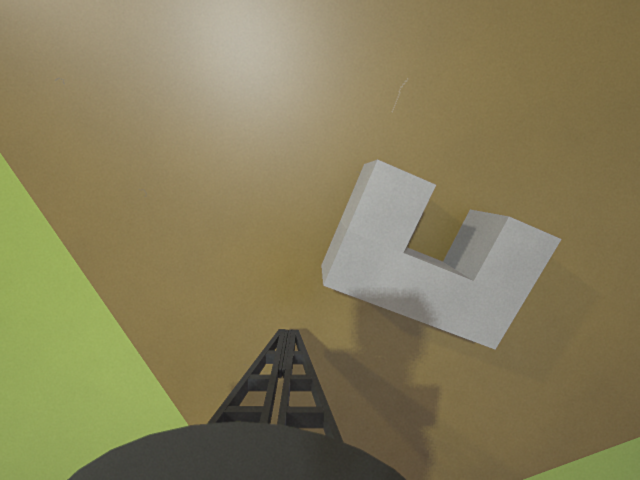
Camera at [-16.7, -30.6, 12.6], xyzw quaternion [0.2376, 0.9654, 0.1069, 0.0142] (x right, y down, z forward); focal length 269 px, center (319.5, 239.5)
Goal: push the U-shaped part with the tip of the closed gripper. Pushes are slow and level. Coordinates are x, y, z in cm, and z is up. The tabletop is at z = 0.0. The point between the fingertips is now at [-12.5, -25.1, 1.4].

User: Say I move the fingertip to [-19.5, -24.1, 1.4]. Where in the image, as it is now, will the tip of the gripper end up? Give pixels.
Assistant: [436, 283]

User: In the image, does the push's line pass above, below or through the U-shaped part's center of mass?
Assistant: Below it

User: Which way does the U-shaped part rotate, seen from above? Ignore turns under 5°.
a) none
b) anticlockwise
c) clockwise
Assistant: b

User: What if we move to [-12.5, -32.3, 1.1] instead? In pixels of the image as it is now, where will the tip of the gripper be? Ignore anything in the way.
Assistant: [205, 192]

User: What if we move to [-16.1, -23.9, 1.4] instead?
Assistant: [368, 321]
